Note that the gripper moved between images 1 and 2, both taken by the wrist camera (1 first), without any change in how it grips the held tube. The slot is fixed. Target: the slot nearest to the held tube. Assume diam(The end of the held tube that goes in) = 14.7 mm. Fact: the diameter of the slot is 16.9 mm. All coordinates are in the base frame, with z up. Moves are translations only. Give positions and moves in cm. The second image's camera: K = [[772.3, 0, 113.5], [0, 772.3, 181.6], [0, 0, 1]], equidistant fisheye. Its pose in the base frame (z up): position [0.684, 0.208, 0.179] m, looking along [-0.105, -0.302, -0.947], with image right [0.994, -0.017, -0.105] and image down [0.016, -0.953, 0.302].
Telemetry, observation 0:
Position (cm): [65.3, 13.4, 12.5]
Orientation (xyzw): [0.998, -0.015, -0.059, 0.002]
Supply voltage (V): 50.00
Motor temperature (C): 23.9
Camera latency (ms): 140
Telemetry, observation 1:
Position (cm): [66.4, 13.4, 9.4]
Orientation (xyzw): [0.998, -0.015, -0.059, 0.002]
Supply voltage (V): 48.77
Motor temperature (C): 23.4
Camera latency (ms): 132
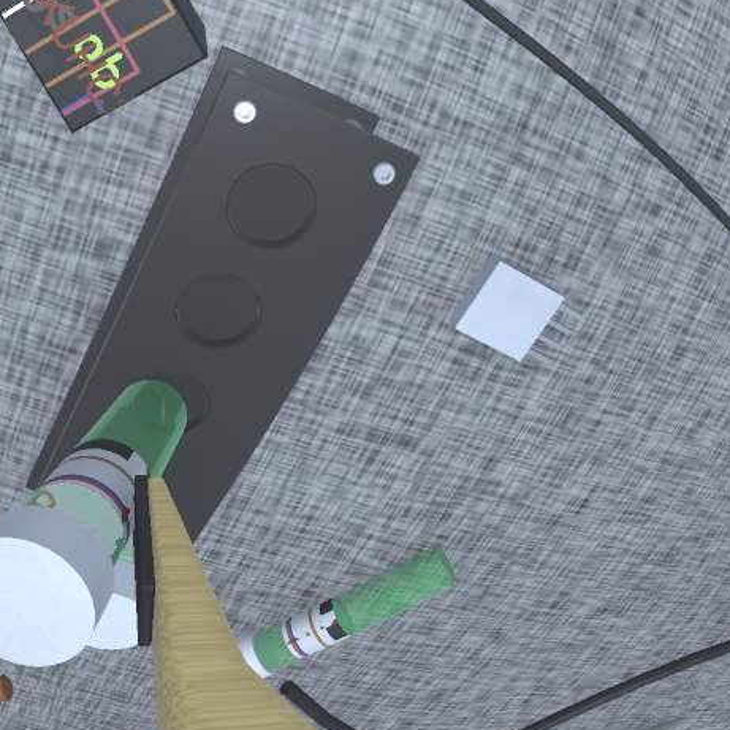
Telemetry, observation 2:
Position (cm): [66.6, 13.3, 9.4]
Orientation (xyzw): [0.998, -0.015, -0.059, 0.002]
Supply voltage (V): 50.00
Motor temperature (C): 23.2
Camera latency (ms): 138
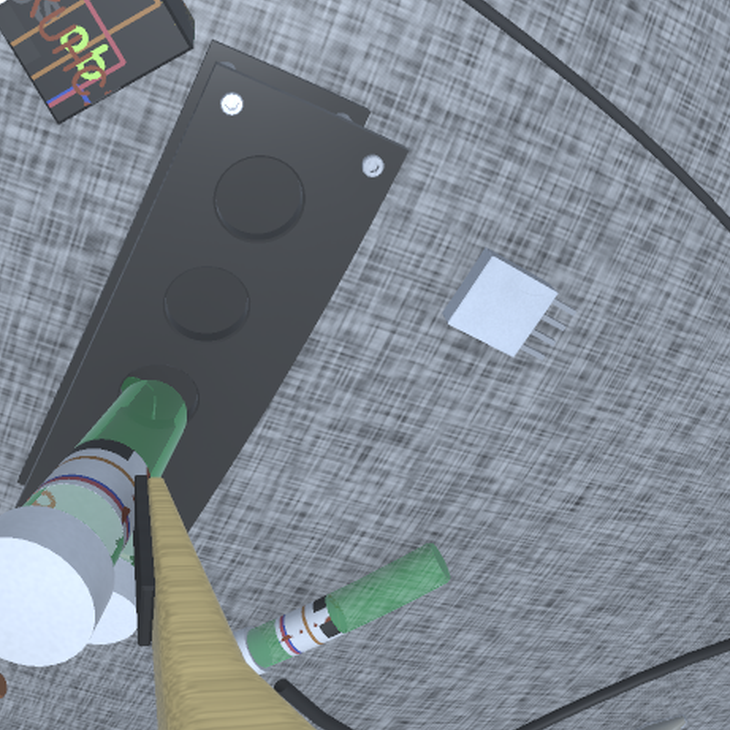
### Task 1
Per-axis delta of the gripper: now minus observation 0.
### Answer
[1.3, -0.1, -3.1]
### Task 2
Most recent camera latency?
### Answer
138 ms
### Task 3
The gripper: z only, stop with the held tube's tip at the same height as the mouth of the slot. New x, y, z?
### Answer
[66.6, 13.3, 8.5]
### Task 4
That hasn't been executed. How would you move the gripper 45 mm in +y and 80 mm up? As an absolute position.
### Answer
[66.6, 17.8, 17.4]
